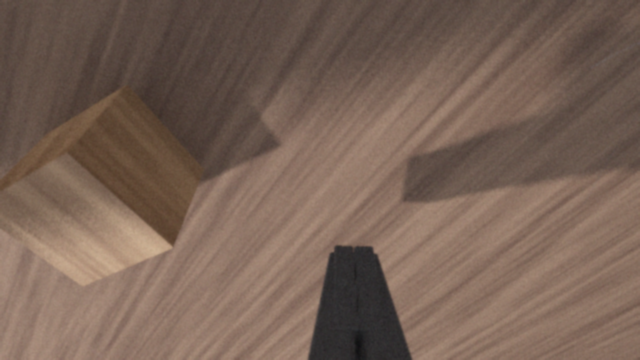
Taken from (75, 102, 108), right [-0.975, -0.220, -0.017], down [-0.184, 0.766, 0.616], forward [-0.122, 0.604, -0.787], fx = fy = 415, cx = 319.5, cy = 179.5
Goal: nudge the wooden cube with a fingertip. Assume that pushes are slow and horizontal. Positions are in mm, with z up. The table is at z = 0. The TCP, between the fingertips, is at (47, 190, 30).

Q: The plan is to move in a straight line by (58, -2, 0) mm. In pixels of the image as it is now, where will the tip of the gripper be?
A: (141, 227)

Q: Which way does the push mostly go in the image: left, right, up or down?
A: left

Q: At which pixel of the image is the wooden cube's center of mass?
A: (104, 186)

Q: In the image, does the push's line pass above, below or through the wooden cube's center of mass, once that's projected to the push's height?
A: Through it

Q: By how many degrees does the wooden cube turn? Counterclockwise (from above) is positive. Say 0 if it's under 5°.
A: 0

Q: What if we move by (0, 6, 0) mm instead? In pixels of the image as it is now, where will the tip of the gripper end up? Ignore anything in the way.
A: (346, 280)
